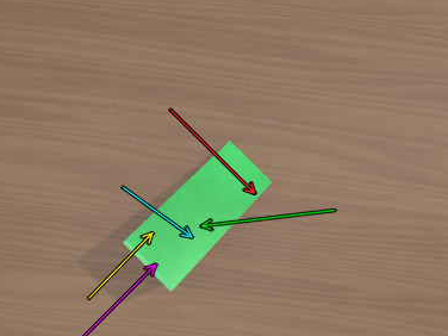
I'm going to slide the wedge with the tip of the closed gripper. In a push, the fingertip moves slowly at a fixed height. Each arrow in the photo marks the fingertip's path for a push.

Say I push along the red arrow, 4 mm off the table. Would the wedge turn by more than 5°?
Yes
